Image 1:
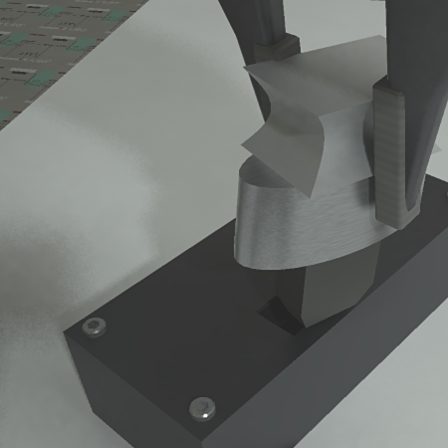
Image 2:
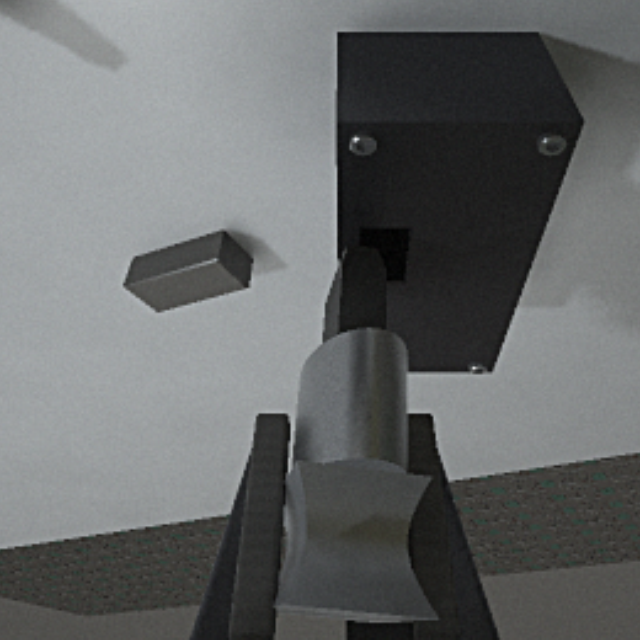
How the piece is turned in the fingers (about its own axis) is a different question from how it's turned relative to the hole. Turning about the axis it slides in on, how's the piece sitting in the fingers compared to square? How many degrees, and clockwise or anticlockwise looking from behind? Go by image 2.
11.4 degrees clockwise

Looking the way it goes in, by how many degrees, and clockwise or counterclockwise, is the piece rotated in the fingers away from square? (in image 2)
It's rotated 11.4° clockwise away from square.

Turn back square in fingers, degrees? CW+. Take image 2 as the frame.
-11.4°

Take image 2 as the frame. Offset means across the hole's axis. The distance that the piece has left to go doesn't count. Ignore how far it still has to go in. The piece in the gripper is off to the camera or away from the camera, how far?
To the camera, 3.1 mm.

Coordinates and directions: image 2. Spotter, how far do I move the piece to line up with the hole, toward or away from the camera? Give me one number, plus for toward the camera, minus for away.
-3.1 mm

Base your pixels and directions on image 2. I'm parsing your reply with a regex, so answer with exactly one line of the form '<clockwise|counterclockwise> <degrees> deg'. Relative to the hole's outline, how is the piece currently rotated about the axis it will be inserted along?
clockwise 11.5 deg

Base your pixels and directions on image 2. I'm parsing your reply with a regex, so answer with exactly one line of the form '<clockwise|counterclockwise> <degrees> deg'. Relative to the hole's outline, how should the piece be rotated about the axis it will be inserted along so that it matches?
counterclockwise 11.5 deg

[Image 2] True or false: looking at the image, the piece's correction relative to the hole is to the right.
True

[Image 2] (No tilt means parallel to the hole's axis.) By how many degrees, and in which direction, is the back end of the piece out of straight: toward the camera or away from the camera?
5.1°, away from the camera

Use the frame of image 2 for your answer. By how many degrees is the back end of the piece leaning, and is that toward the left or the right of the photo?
3.7°, toward the left.

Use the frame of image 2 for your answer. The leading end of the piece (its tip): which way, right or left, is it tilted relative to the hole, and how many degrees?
Right, 3.7°
